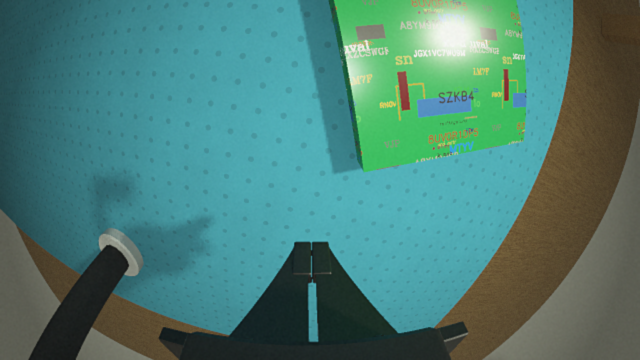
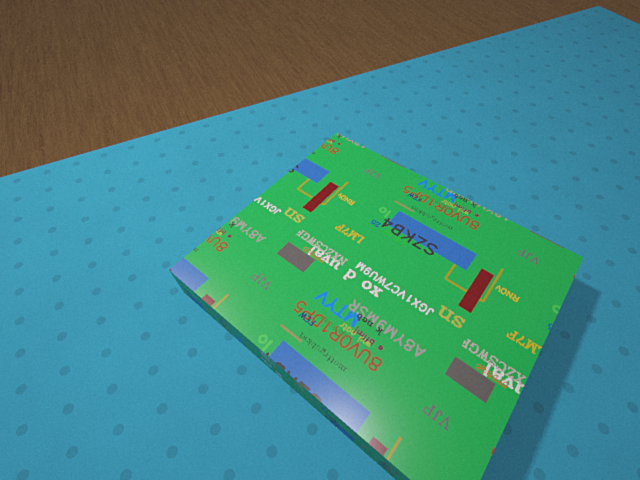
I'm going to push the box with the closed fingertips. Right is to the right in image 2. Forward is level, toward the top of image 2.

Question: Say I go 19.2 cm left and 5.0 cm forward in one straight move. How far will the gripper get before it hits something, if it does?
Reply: All the way
